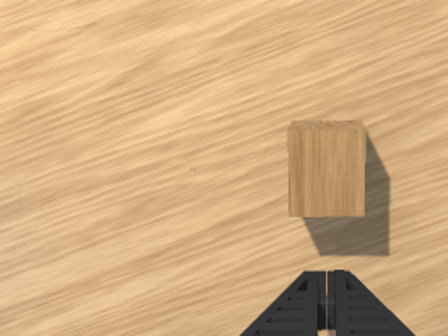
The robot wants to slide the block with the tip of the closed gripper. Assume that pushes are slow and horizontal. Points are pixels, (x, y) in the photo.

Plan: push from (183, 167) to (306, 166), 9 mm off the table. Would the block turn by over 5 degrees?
No.
